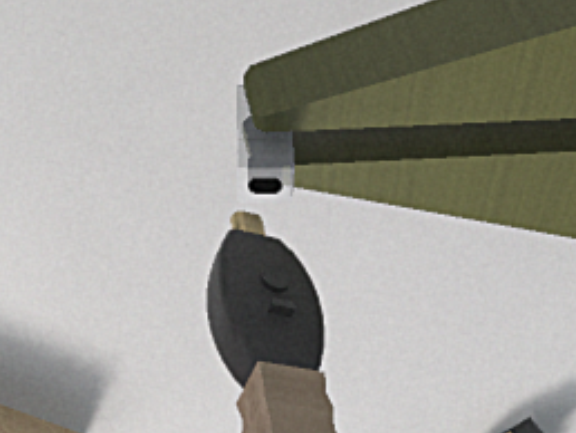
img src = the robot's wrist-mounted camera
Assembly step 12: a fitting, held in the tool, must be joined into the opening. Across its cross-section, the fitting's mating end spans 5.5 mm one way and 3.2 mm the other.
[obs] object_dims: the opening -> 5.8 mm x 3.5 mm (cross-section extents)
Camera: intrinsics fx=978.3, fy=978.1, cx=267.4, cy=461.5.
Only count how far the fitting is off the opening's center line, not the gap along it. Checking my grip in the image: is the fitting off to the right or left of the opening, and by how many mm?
Left, 3.2 mm
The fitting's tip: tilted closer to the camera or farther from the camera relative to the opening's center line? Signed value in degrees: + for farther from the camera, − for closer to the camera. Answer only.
0
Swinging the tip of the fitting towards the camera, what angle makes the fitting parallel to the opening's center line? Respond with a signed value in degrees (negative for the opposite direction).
0
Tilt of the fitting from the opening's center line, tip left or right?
Left
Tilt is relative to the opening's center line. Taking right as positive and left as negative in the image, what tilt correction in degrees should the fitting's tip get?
7°
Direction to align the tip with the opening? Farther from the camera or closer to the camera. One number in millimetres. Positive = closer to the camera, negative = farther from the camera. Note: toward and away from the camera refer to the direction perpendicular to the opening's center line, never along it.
1.5
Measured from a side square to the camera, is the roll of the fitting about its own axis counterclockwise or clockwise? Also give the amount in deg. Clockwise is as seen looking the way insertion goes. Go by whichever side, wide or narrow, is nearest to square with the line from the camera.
30° clockwise
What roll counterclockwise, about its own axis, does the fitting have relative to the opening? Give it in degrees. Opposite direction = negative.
-20
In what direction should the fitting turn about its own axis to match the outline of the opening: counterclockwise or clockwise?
Counterclockwise
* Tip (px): [246, 219]
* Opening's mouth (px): [265, 185]
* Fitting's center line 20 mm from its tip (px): [263, 306]
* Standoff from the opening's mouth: 6.6 mm
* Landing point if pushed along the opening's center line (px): [245, 193]
